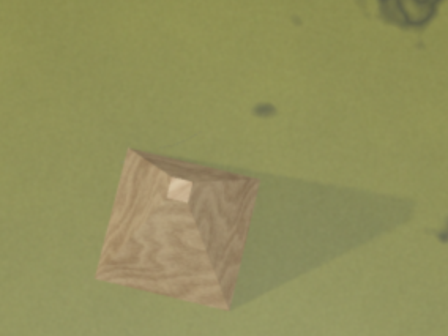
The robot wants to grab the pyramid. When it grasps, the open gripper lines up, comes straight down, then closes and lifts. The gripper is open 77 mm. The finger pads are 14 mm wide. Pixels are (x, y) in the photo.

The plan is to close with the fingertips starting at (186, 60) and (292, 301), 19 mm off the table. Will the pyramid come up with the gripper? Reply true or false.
false
